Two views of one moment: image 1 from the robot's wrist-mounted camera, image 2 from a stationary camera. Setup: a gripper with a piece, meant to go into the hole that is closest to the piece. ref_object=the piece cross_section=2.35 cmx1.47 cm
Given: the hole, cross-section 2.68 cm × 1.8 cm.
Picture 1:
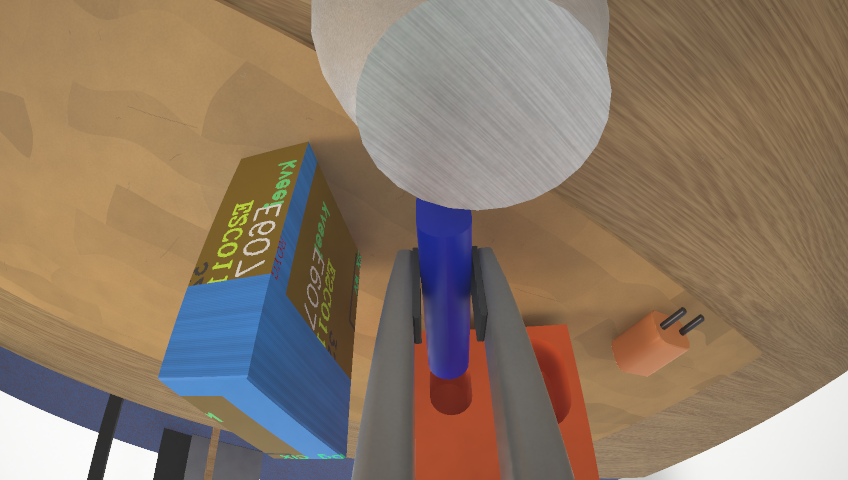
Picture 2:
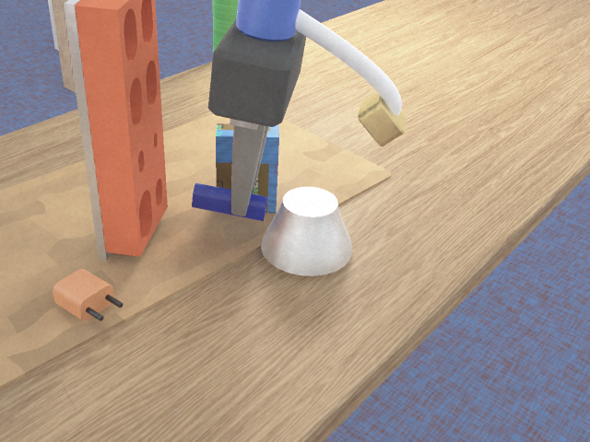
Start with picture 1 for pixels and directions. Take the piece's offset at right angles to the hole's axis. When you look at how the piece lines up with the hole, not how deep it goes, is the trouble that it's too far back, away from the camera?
No

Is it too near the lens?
Yes

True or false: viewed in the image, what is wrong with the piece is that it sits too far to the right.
False

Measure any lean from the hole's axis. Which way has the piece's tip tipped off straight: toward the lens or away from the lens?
Toward the lens, by 6°.

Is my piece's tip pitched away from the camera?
No.

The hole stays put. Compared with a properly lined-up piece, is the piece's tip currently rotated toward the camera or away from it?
The tip is rotated 6° toward the camera.

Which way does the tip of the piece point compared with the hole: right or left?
Right

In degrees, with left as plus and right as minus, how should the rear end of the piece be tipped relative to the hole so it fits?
-3°

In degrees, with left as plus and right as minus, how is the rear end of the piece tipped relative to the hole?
+3°
